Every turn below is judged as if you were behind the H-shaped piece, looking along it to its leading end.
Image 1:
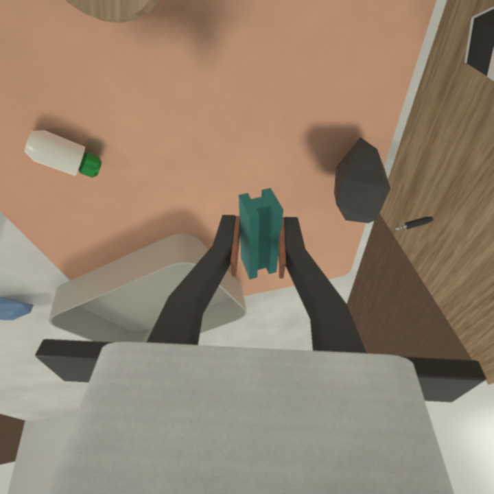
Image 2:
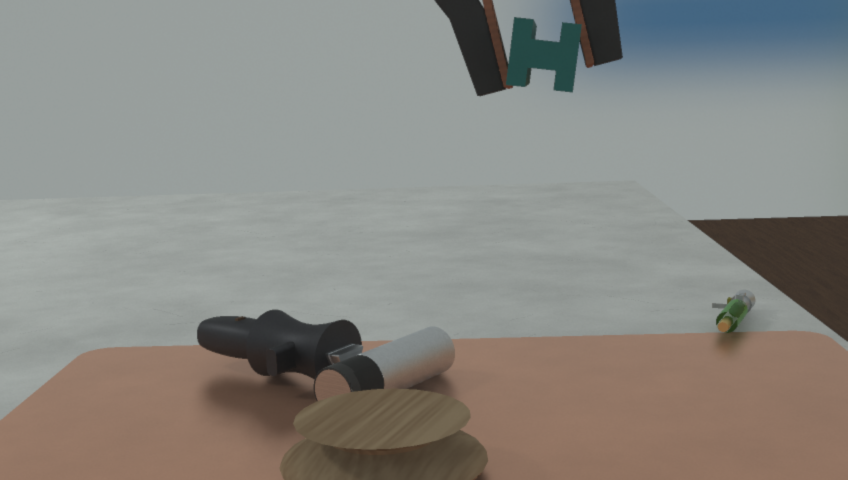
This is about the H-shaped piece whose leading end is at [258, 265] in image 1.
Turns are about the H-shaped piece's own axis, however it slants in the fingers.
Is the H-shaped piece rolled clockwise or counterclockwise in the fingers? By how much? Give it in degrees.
21° counterclockwise

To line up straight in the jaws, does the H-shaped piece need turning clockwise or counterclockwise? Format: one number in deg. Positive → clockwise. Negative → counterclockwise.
21

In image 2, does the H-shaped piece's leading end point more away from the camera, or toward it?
Toward
